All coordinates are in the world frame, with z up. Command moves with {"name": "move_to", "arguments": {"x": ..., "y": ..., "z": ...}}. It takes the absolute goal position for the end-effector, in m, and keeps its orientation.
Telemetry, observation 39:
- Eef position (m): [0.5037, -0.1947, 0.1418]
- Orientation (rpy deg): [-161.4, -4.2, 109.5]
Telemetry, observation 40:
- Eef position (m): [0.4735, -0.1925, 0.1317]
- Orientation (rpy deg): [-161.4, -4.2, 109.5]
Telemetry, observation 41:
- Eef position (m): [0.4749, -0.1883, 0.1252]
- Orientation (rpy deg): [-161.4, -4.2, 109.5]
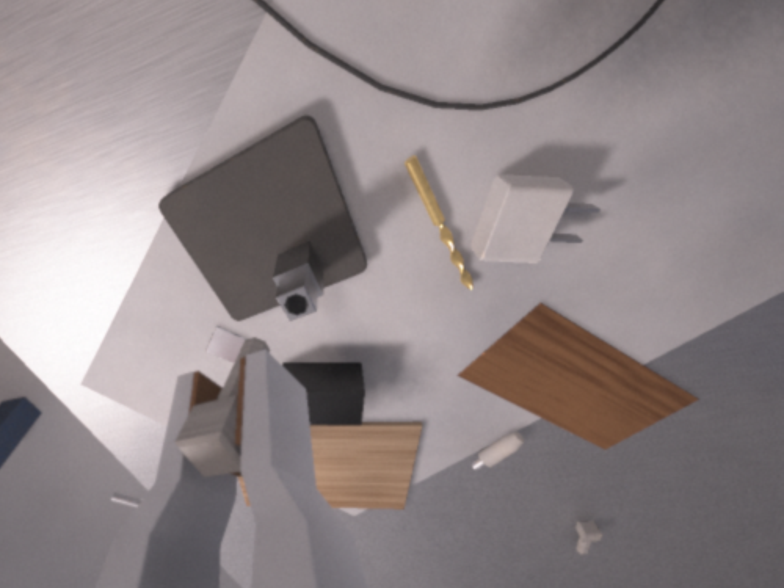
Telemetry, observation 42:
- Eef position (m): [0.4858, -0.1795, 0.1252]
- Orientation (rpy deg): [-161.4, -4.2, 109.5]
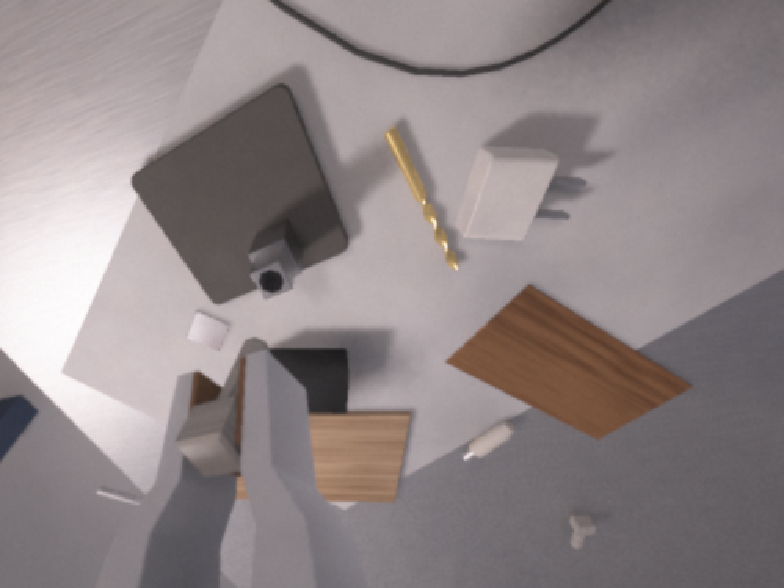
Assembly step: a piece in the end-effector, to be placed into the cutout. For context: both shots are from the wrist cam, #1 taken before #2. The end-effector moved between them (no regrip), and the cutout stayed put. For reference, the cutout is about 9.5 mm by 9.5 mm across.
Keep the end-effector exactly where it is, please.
{"name": "move_to", "arguments": {"x": 0.4858, "y": -0.1795, "z": 0.1252}}
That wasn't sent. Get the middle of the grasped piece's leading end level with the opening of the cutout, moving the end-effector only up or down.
{"name": "move_to", "arguments": {"x": 0.4858, "y": -0.1795, "z": 0.0830}}
